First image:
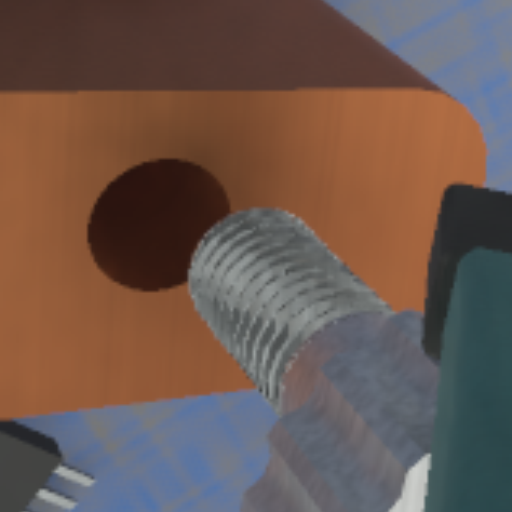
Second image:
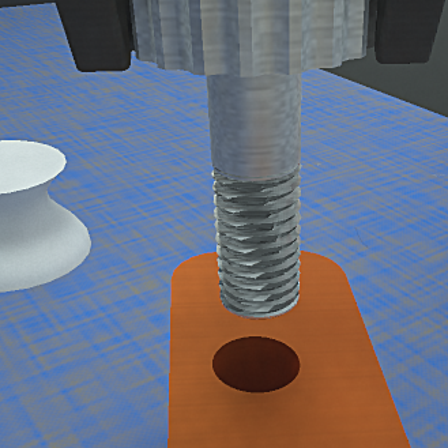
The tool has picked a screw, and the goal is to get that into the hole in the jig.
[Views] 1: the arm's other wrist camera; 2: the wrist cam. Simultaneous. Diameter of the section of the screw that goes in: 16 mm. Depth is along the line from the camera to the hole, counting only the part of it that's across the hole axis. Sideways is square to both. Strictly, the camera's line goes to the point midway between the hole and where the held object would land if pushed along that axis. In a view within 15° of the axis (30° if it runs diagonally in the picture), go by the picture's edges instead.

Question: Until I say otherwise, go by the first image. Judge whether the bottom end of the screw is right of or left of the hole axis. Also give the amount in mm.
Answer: 5.6 mm right
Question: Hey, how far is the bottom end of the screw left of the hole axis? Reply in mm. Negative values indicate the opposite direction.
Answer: -5.6
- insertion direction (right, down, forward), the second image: [-0.03, 0.84, 0.54]
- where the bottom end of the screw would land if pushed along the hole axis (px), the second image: (258, 338)
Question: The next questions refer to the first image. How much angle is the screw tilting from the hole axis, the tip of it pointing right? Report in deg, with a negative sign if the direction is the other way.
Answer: -2
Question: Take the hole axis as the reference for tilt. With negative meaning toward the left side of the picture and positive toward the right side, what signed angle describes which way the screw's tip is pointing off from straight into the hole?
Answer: -2°
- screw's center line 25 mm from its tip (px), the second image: (256, 181)
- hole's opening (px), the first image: (161, 226)
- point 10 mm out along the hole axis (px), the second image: (257, 321)
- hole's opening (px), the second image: (256, 363)
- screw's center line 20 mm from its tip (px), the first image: (319, 344)
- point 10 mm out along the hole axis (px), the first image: (186, 263)
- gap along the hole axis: 10.1 mm
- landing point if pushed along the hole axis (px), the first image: (223, 231)
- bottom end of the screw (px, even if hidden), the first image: (251, 268)
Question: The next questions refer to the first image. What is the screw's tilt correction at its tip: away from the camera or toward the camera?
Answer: The tip needs 2° toward the camera.
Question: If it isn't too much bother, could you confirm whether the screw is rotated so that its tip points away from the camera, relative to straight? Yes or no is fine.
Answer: Yes
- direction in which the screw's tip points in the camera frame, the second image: [0.02, 0.84, 0.54]
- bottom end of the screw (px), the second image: (259, 297)
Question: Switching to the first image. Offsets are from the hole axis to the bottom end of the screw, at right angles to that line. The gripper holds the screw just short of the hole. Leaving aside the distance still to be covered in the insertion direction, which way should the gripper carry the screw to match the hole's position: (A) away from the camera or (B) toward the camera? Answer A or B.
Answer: B
